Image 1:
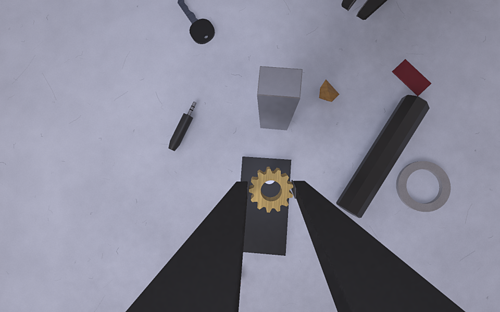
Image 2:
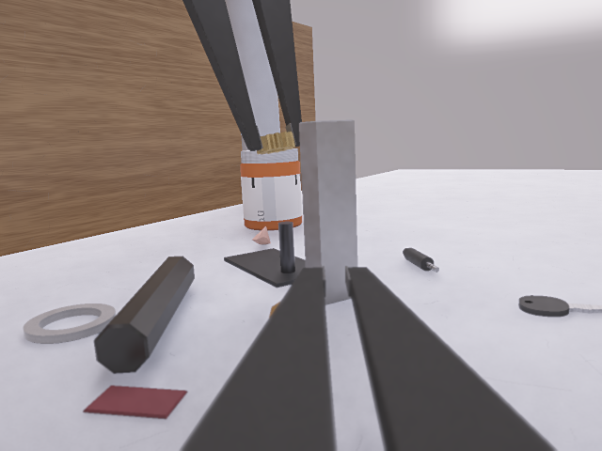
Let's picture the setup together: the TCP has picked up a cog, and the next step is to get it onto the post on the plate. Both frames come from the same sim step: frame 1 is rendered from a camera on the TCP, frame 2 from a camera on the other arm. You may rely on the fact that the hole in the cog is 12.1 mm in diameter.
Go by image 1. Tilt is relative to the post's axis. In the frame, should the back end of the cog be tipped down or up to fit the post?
up
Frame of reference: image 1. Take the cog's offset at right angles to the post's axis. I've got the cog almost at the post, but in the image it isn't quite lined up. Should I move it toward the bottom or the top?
top
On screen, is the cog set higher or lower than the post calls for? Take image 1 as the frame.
lower
